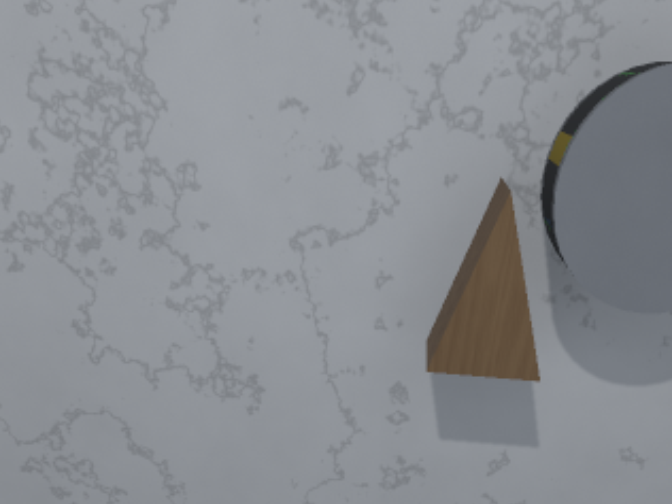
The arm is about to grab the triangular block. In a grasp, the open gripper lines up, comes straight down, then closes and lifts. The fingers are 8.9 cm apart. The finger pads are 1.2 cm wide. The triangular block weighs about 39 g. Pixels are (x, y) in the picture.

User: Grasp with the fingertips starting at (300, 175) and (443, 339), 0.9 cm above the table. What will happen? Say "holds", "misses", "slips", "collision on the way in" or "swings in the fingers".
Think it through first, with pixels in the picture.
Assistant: Way in: a finger hits the triangular block at (456, 355).
Answer: collision on the way in
